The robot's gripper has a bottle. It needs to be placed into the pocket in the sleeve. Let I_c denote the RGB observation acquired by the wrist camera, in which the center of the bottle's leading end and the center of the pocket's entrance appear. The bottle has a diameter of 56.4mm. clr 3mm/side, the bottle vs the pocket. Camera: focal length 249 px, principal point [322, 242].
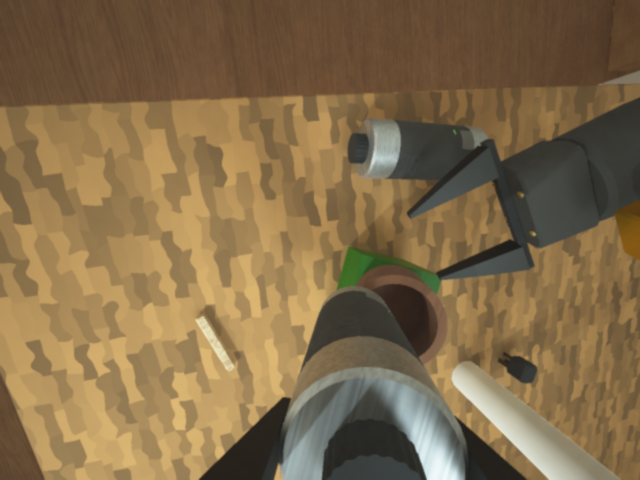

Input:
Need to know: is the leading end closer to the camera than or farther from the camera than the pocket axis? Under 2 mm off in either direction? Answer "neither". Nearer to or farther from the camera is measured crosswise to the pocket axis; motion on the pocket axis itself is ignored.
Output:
closer
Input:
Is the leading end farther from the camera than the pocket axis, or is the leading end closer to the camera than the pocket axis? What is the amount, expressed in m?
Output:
closer, 0.0027 m
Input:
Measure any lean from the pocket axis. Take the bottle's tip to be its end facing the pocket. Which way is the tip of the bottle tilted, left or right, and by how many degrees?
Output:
Left, 6 degrees
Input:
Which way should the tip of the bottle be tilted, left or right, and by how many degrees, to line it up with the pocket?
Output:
Right, 6 degrees
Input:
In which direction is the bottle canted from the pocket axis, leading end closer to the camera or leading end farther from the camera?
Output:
farther
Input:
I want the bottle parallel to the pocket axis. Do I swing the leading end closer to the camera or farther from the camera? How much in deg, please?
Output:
closer, 2°
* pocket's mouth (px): [395, 323]
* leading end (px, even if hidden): [354, 321]
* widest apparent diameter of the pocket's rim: 84 px
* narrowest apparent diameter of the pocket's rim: 77 px
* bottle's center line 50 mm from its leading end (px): [357, 350]
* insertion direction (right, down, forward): [0.19, -0.06, 0.98]
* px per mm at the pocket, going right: 1.3
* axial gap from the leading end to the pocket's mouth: 0.0058 m
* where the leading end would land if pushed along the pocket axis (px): [354, 318]
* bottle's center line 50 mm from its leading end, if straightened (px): [348, 352]
